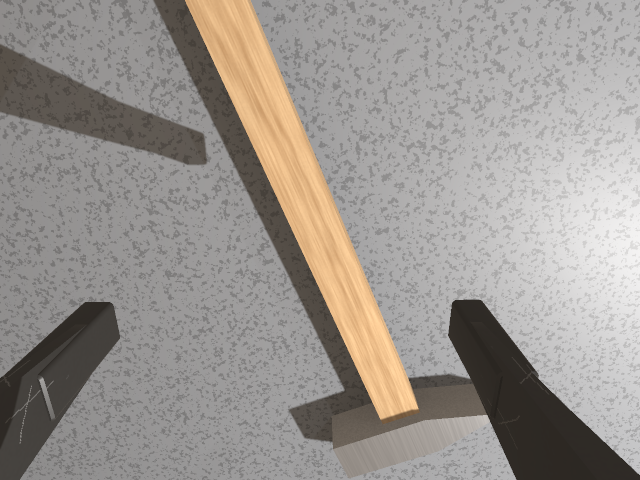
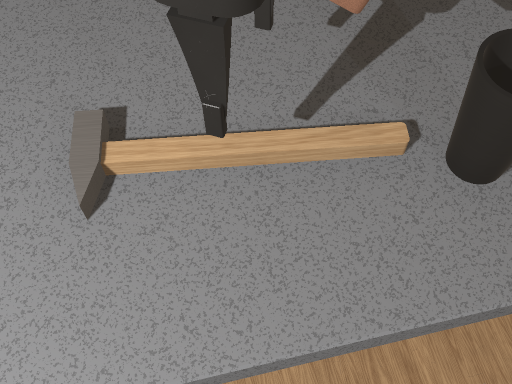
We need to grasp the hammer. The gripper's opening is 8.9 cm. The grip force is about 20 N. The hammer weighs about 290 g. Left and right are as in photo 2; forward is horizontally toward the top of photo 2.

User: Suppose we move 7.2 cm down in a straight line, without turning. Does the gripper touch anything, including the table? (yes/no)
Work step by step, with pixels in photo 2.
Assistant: Path of the gripper's tip: [241, 75] to [244, 139]
Height above the table: 8.0 cm to 0.8 cm
Nothing is in the way.
Answer: no
